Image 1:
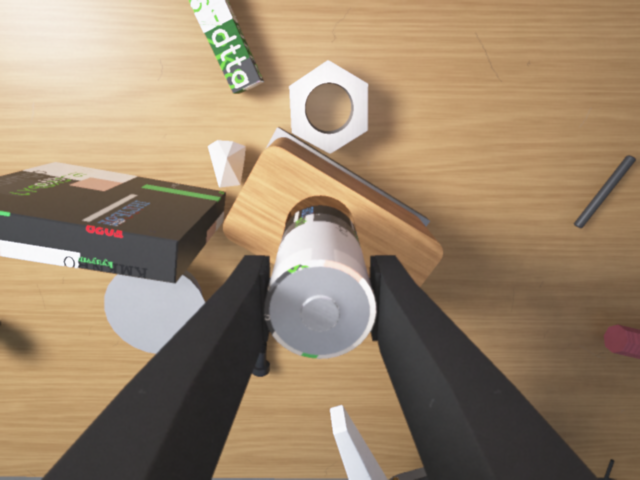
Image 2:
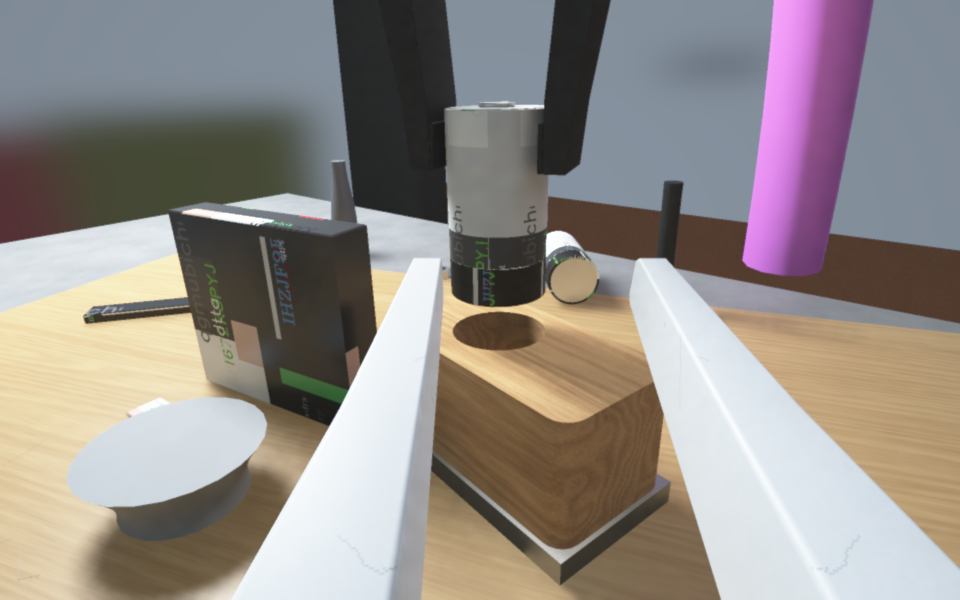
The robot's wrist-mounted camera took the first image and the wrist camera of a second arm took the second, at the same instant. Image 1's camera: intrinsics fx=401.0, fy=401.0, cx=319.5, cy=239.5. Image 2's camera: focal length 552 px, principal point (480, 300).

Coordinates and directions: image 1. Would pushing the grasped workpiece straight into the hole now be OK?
Yes. It's lined up and straight, so push it straight in.
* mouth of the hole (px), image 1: (320, 229)
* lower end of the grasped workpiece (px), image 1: (319, 241)
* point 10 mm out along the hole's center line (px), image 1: (320, 236)
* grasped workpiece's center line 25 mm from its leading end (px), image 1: (319, 264)
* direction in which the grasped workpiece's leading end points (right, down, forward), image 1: [0.00, -0.34, 0.94]
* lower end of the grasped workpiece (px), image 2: (498, 290)
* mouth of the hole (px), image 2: (498, 329)
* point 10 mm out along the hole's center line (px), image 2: (498, 304)
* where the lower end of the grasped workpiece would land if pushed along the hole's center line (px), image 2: (498, 329)
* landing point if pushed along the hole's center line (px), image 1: (319, 230)
